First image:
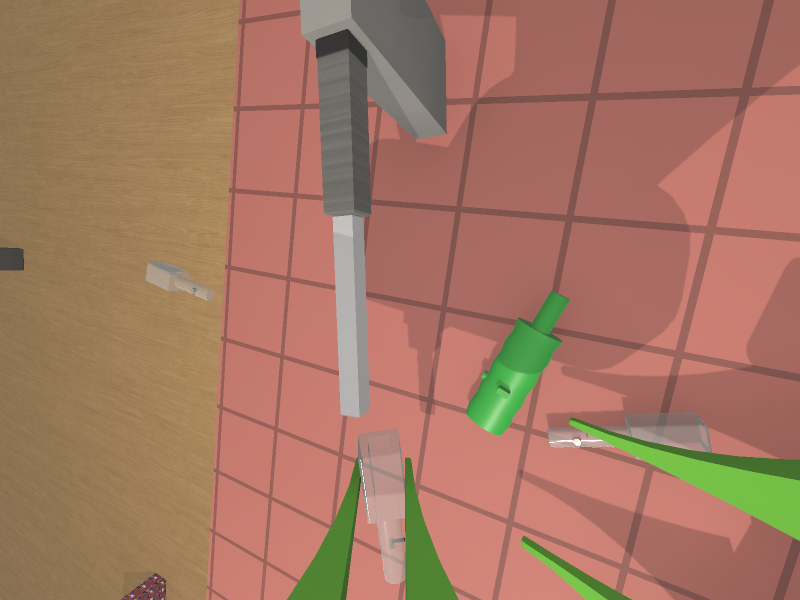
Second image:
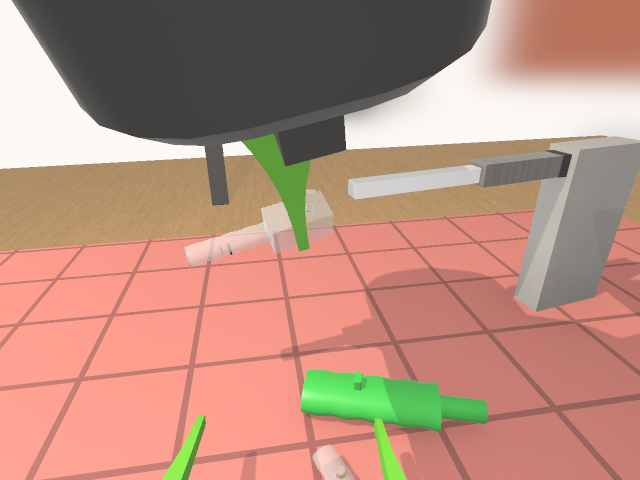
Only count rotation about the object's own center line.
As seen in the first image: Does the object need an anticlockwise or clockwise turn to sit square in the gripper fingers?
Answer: clockwise
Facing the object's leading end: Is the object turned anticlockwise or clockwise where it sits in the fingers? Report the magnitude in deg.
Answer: 6.4° anticlockwise
